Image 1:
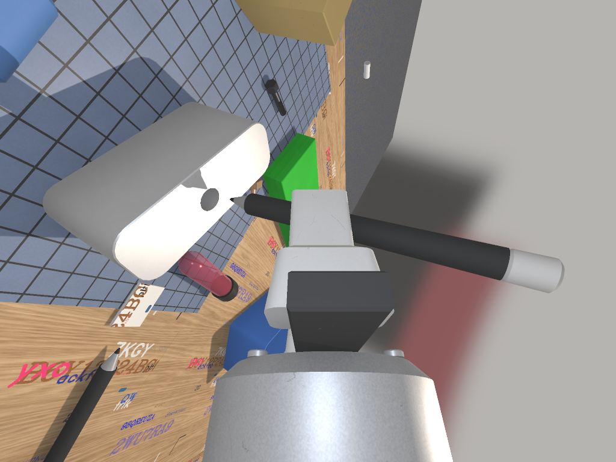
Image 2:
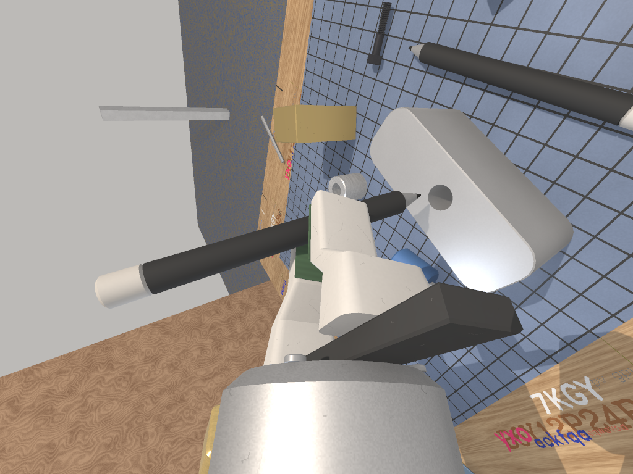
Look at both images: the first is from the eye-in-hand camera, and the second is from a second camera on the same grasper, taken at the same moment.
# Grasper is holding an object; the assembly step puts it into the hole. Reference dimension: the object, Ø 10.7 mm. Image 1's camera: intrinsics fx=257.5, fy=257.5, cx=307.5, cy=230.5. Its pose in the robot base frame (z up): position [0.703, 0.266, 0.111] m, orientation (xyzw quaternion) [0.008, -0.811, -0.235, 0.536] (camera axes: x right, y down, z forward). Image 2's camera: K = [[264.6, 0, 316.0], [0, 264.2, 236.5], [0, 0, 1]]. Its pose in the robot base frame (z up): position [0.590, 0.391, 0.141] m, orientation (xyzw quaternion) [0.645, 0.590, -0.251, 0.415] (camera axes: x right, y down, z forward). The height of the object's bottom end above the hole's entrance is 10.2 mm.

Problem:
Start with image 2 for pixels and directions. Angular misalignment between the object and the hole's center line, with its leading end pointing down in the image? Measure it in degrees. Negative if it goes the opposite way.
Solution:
-2
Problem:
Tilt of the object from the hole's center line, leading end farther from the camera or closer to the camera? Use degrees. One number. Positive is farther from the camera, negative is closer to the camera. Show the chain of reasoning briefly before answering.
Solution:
If it were straight, the object would be seen about 35° from end-on
It's seen about 47° from end-on
Its tail end leans 47 - 35 = 12° farther from the camera, so its leading end points closer to the camera
Answer: -12
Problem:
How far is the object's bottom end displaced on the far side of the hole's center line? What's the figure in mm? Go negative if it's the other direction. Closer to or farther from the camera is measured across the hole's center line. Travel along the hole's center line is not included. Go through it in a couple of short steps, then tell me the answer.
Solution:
Image 2: leading end at (420, 195), hole at (439, 197)
Image 1: leading end at (230, 199), hole at (210, 199)
Let g be the gap along the axis, d the offset away from image 2's camera, and s the offset downward in image 2
s ≈ -3.8 mm
In image 2 it looks 7.9 mm out along the axis: 0.53 g + 0.85 d + 0.02 s = 7.9
In image 1 it looks 8.6 mm out along the axis: 0.77 g - 0.37 d - 0.52 s = 8.6
Solving: g = 10.1 mm, d = 3.1 mm
Answer: 3.1
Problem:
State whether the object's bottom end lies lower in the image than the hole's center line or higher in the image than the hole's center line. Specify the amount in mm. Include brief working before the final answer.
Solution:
Leading end at (420, 195), hole at (439, 197)
Gap along the axis ≈ 10.2 mm
Pushed straight in, it lands at (432, 191)
Its miss has a component of 7.6 px up in the image
Scale that way ≈ 2.02 px/mm
Offset = 7.6 / 2.02 = 3.8 mm
Answer: 3.8 mm higher
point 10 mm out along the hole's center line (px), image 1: (224, 206)
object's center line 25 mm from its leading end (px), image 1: (269, 208)
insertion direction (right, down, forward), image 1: [-0.87, -0.39, 0.31]
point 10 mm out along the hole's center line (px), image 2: (427, 201)
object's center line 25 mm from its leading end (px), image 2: (378, 208)
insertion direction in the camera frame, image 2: [0.81, -0.24, 0.53]
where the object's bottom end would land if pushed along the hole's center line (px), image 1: (215, 192)
